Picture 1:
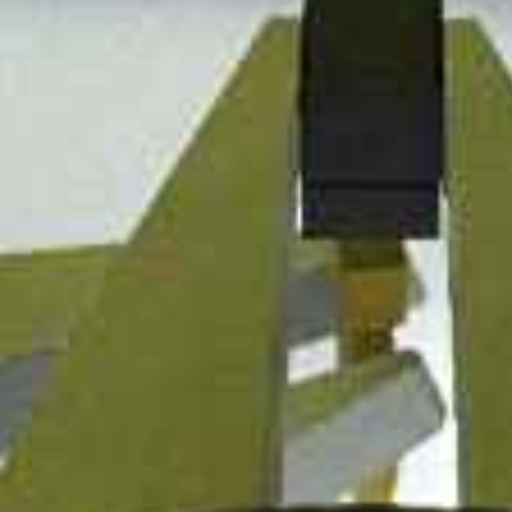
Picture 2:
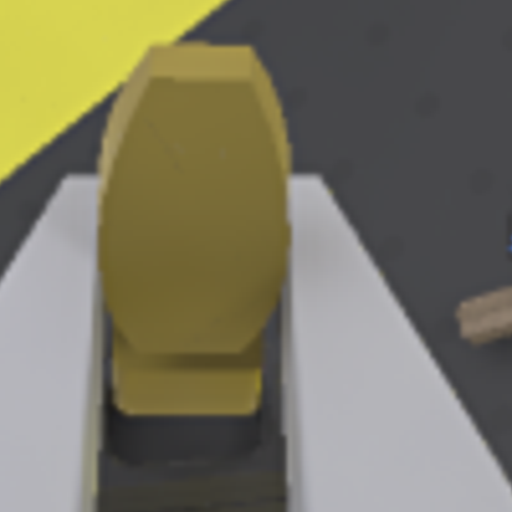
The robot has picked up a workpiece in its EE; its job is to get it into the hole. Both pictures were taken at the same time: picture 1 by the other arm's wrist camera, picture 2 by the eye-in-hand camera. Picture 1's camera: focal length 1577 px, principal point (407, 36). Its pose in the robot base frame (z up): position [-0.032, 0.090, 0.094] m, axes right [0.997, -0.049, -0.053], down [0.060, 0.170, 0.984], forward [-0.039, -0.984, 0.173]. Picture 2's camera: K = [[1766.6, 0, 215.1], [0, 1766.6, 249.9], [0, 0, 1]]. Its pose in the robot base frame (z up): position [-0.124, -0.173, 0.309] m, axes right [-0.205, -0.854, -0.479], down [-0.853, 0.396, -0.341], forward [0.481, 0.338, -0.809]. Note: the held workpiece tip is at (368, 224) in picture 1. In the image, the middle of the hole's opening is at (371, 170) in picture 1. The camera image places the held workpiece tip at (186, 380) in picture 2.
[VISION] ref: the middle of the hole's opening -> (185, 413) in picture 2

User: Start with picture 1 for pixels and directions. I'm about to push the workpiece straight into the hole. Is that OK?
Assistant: No. Twist the workpiece 7° anticlockwise, as seen from its tail end. Then push it straight in.
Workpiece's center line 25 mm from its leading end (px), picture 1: (368, 350)
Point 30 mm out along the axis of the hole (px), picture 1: (370, 330)
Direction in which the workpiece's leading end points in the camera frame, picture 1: [0.02, -0.75, -0.66]
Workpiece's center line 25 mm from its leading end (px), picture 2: (191, 267)
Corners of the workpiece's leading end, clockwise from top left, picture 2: (119, 346), (253, 348), (255, 415), (117, 413)
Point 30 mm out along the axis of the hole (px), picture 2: (189, 286)
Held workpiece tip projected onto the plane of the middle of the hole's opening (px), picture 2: (185, 416)
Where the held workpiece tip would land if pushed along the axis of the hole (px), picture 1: (368, 171)
